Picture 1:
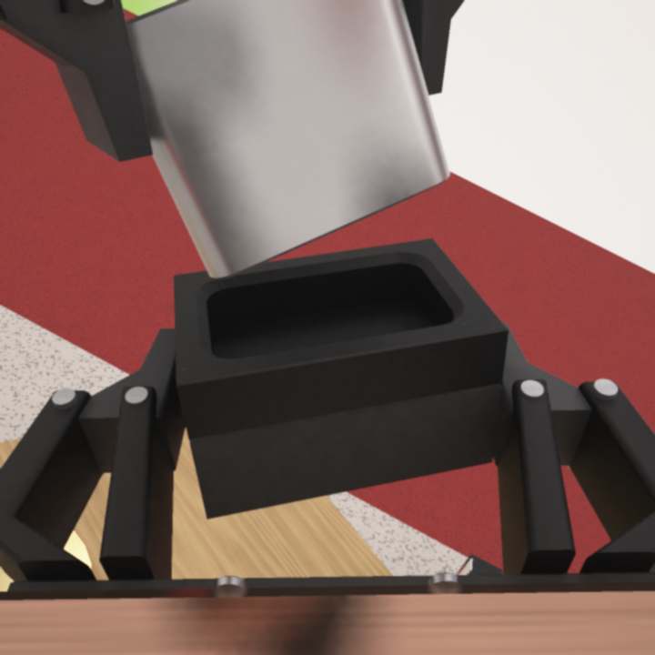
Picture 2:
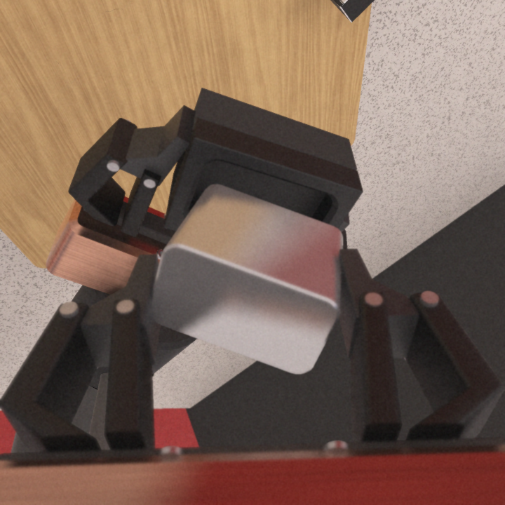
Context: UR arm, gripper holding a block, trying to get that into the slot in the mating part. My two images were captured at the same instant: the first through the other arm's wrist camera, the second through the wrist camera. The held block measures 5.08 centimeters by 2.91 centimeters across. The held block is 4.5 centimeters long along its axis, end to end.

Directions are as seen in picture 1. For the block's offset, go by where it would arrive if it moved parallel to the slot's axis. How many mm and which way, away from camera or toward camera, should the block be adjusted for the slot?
2.3 mm toward the camera.
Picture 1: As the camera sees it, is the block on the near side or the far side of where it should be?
the far side
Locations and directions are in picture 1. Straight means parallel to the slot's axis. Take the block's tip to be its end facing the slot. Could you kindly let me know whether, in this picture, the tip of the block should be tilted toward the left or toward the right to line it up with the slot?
The tip should be tilted toward the left.
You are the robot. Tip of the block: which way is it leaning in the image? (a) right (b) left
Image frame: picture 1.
a
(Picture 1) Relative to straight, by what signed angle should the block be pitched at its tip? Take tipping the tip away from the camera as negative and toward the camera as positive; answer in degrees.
-7°
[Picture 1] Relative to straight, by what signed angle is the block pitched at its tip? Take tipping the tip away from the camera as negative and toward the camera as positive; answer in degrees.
+7°
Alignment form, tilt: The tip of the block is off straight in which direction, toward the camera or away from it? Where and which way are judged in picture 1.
The tip is off straight by 7° toward the camera.
